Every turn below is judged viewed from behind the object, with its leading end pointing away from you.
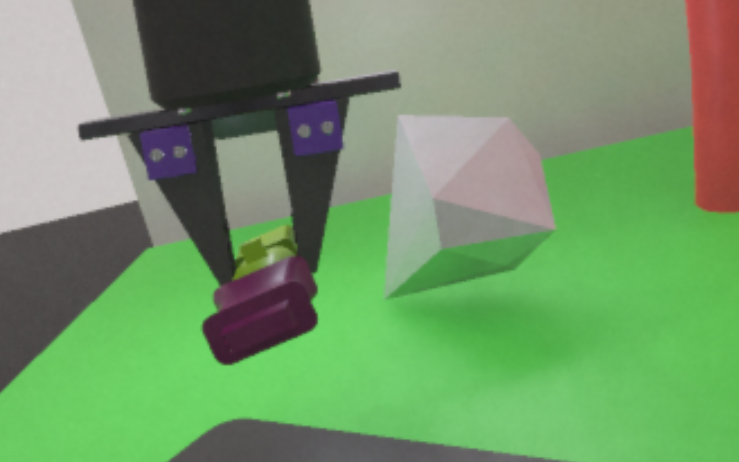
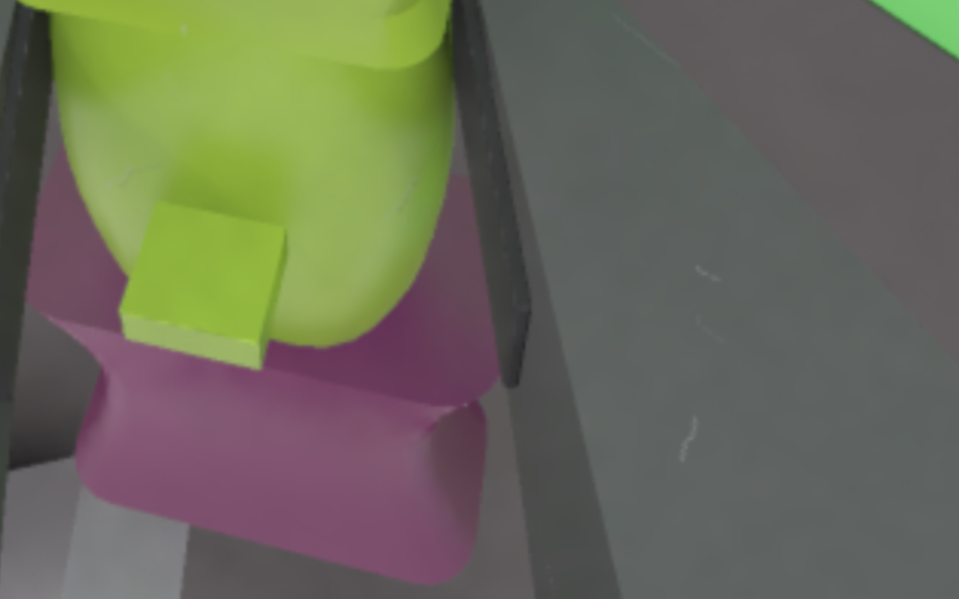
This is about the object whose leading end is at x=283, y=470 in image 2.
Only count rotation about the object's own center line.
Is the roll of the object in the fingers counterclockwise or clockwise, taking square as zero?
Clockwise
